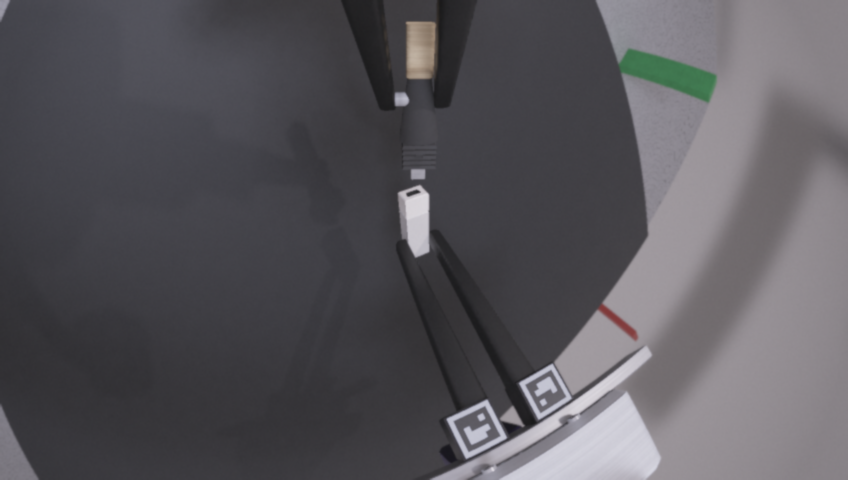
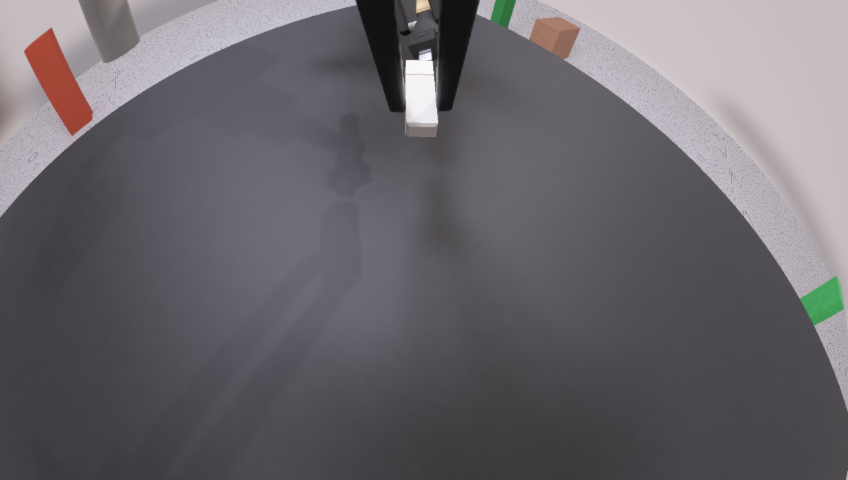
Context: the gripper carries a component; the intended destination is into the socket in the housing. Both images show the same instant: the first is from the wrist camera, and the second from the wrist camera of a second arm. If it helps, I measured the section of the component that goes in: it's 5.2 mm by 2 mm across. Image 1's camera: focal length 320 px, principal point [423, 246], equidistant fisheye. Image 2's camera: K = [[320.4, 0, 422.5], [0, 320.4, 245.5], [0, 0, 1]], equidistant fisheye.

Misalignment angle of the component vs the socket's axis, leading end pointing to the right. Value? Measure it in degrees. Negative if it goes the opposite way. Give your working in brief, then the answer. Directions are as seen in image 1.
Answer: Leading end at [417, 177]
50 mm back along its center line: [420, 50]
If it were straight, that would be at [413, 49]
The difference has a component of 6.5 px to the right
At about 3.25 px/mm, that's 6.5 / 3.25 = 2.0 mm
Its rear end leans asin(2.0 / 50) = 2° that way, so its leading end points to the left
Final answer: -2

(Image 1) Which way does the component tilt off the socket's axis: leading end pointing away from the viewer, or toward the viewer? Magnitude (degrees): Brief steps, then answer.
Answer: Leading end at [417, 177]
50 mm back along its center line: [420, 50]
If it were straight, that would be at [413, 49]
The difference has a component of 0.4 px toward the viewer
At about 0.65 px/mm, that's 0.4 / 0.65 = 0.6 mm
Its rear end leans asin(0.6 / 50) = 1° that way, so its leading end points away from the viewer
Final answer: 1 degree away

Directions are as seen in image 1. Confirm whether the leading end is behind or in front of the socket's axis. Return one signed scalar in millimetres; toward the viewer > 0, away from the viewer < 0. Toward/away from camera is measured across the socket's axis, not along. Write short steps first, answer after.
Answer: Image 1: leading end at [417, 177], socket at [413, 192]
Image 2: leading end at [425, 62], socket at [418, 66]
Let g be the gap along the axis, d the offset away from image 1's camera, and s the offset to the right in image 1
s ≈ 2.2 mm
In image 1 it looks 5.9 mm out along the axis: 0.79 g + 0.61 d - 0.01 s = 5.9
In image 2 it looks 1.7 mm out along the axis: 0.6 g - 0.75 d + 0.28 s = 1.7
Solving: g = 5.3 mm, d = 2.8 mm
Final answer: -2.8

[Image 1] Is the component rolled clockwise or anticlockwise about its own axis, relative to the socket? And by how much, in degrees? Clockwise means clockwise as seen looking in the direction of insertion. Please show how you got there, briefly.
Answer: Across its leading end, its midline runs from [411, 177] to [424, 177]
Matched to the socket, that would run from [412, 179] to [423, 175]
So it's rolled about 25° clockwise
Final answer: 25 degrees clockwise

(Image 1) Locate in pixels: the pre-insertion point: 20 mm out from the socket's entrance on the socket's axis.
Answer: [410, 149]

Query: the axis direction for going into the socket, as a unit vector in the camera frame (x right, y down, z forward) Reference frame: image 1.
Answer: [0.02, 0.68, 0.74]

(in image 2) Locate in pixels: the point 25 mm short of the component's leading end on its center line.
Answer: [425, 31]

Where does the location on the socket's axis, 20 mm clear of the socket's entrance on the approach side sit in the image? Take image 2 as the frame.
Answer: [417, 40]

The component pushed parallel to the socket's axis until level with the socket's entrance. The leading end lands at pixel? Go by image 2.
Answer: [426, 70]

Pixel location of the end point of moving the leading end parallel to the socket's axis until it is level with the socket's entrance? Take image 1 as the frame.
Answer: [418, 188]

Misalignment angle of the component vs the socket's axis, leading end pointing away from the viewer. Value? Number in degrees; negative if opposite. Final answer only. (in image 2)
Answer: +1
